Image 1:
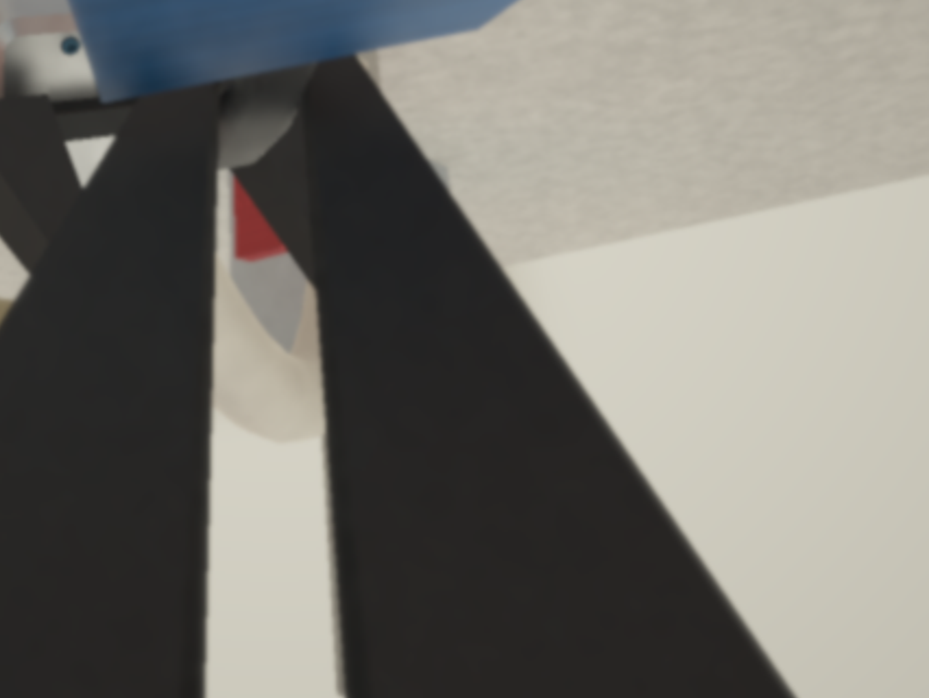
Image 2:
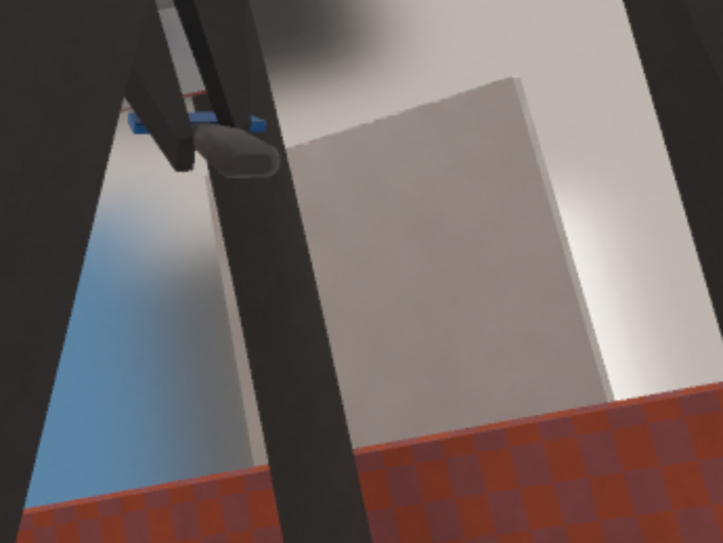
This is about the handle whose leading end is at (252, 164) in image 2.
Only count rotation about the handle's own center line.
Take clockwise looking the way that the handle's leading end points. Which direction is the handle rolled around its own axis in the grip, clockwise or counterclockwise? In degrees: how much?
11° counterclockwise
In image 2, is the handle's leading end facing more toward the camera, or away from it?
Toward
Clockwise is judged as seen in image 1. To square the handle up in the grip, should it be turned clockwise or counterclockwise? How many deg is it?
11° clockwise
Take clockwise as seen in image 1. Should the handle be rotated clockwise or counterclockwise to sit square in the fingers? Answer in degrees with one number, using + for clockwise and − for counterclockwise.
11
